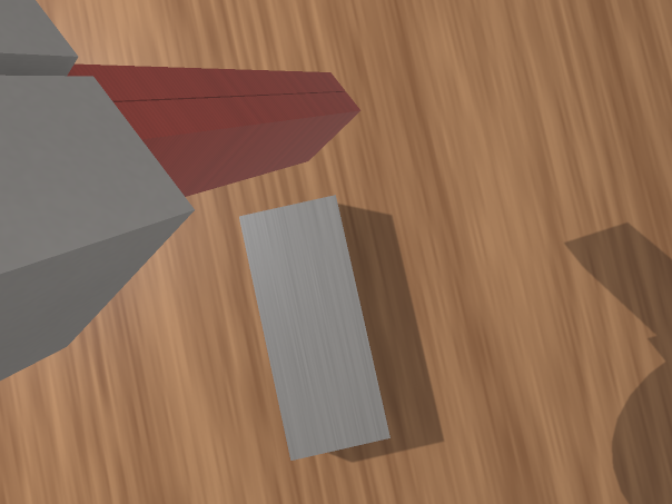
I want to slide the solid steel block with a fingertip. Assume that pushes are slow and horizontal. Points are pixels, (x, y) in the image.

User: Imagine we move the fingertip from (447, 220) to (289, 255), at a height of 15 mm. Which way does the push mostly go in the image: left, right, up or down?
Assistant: left

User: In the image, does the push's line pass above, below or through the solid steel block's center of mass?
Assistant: Above it

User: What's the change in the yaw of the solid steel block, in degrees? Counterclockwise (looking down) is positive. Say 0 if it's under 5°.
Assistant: 36
